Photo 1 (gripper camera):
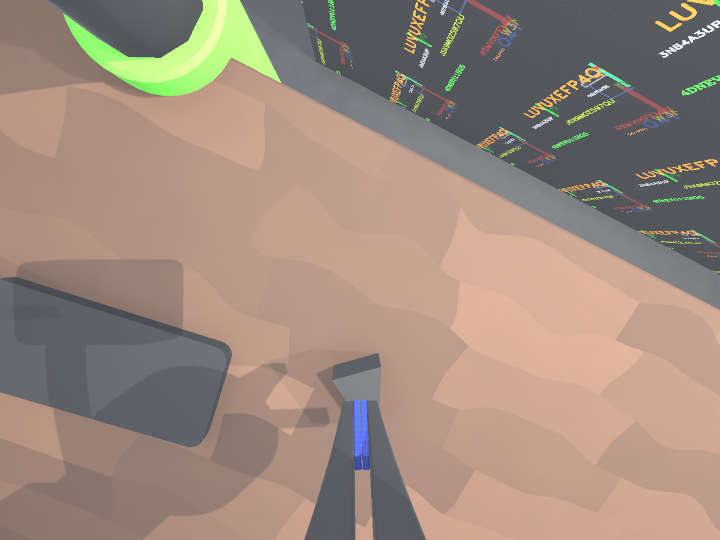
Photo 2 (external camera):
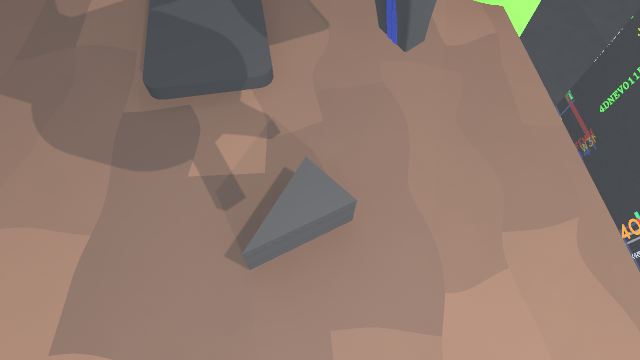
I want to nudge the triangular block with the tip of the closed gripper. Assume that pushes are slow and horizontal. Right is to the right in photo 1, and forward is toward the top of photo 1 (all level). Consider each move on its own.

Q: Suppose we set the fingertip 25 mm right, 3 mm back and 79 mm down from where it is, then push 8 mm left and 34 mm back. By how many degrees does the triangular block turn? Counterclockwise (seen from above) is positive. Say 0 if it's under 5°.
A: 0

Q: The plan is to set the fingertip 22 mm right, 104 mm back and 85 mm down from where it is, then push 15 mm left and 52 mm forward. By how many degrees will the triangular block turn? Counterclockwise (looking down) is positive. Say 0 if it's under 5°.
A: 0

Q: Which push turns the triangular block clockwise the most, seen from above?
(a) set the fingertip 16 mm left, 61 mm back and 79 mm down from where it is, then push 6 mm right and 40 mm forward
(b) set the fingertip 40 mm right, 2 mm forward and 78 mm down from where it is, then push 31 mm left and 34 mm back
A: (a)

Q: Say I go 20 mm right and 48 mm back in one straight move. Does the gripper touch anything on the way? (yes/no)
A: no

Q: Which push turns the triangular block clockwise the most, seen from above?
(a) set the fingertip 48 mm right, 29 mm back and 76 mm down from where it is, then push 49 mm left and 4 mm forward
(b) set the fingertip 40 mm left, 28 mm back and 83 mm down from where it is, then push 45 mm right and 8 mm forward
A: (b)
